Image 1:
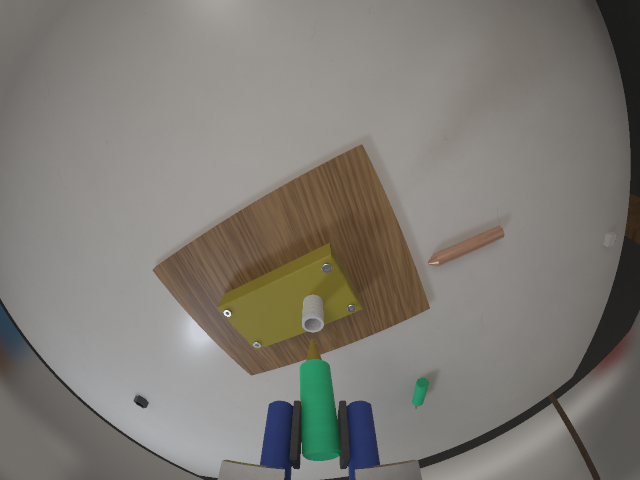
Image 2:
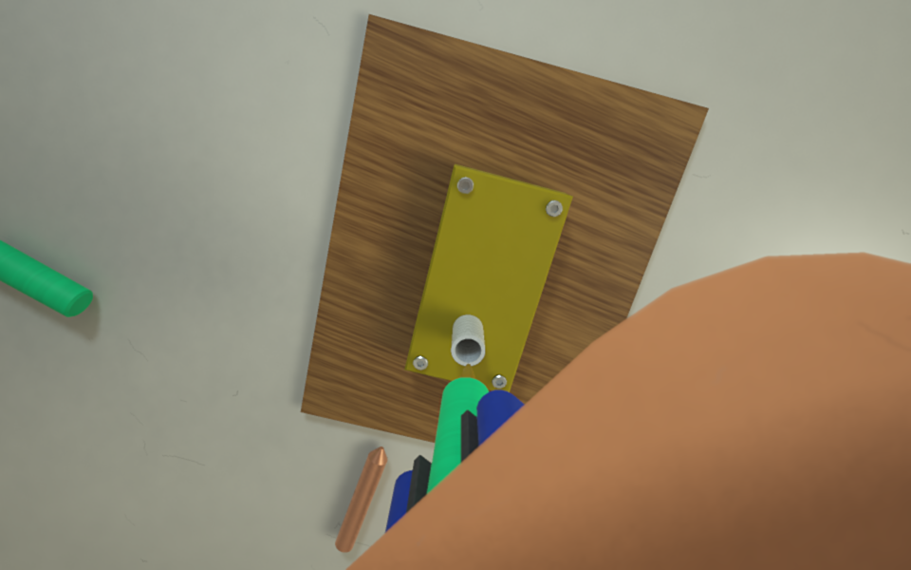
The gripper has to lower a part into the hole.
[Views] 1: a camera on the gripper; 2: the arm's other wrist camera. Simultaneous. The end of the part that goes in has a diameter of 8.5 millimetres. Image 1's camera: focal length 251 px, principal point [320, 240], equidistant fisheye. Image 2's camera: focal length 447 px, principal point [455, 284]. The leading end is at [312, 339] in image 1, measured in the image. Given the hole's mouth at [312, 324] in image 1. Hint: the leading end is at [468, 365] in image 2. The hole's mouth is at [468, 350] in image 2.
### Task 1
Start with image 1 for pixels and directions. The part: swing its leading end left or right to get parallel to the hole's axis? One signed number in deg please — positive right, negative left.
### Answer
3
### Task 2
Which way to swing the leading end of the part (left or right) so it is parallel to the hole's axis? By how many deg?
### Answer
right, 3°
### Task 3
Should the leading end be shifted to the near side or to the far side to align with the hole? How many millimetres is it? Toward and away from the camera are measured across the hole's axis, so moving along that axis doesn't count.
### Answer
0.0 mm
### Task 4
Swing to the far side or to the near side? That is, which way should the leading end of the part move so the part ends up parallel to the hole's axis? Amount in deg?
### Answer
0°
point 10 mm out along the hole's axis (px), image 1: [312, 338]
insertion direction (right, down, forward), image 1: [-0.02, -0.40, 0.92]
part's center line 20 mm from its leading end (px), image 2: [465, 402]
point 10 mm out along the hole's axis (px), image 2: [468, 364]
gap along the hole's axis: 11.1 mm
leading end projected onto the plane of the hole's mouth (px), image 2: [468, 350]
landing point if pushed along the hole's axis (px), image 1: [312, 324]
